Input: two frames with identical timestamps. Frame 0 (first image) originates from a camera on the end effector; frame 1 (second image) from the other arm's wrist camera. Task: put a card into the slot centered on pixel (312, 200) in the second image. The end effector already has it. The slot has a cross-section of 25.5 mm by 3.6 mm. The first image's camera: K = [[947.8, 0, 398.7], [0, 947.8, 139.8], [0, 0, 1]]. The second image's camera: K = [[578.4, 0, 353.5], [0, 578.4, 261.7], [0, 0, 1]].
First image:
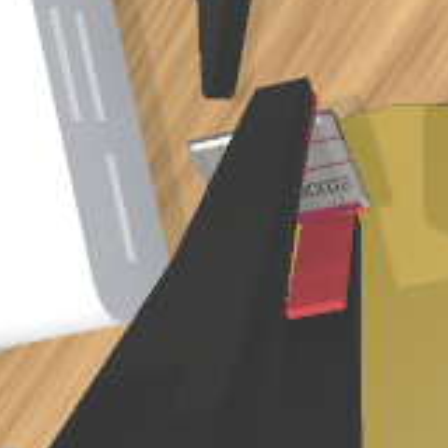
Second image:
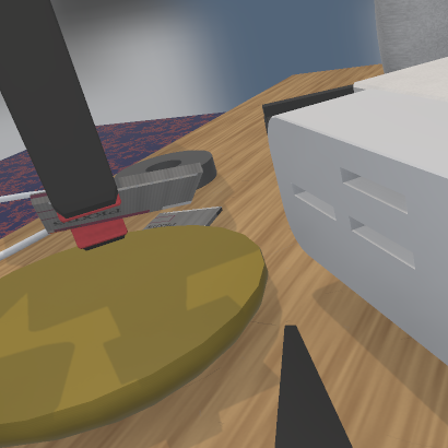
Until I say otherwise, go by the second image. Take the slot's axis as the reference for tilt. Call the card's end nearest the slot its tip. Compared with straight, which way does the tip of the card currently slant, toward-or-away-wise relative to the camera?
Away from the camera

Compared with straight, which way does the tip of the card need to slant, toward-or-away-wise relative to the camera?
Toward the camera

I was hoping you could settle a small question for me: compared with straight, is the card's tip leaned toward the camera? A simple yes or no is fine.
No

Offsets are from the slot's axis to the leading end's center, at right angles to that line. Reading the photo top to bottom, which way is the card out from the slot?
Toward the top

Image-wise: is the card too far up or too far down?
Too far up

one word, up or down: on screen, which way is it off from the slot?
up

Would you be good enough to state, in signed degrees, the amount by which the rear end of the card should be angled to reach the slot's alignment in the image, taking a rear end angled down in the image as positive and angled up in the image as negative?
+6°

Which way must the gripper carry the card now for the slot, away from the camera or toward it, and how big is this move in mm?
Away from the camera, 4.0 mm.
